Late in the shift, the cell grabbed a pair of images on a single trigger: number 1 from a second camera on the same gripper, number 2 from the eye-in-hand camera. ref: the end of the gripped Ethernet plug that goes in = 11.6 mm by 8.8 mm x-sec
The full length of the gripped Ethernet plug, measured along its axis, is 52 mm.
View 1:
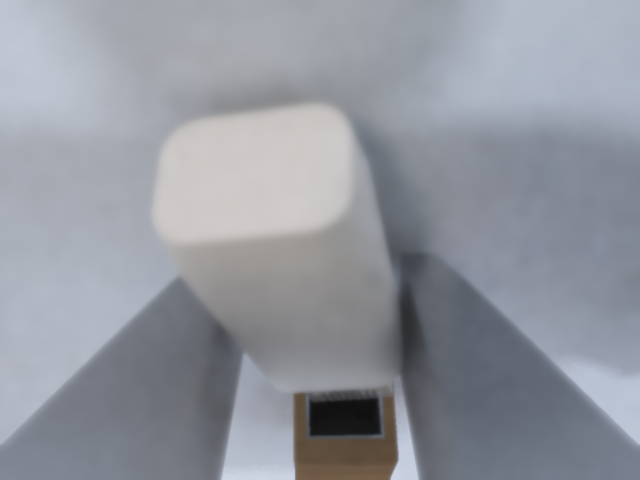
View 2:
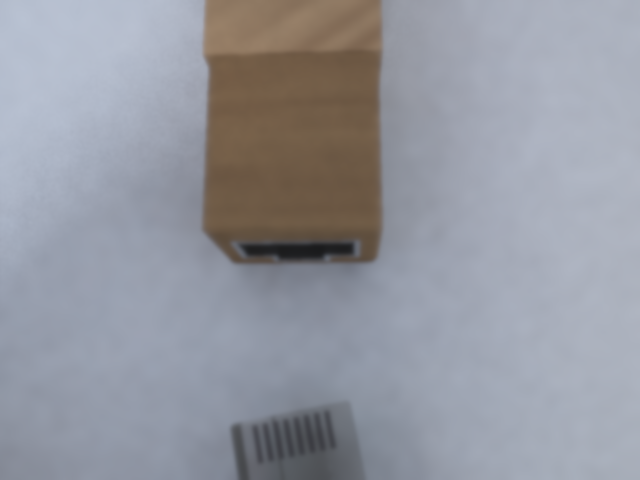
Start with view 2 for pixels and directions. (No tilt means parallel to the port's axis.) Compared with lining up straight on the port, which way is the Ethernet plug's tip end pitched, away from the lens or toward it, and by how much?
Away from the lens, 2°
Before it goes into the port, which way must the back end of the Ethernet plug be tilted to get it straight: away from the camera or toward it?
The back end must be tilted 2° away from the camera.
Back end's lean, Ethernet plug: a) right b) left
a
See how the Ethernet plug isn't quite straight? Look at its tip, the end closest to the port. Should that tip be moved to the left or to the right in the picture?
Right
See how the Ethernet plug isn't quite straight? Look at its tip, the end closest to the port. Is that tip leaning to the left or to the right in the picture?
Left
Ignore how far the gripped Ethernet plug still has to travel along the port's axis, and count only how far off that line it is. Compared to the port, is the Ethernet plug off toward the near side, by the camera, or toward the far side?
Toward the far side, 0.8 mm.
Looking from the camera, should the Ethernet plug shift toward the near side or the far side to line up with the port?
Near side
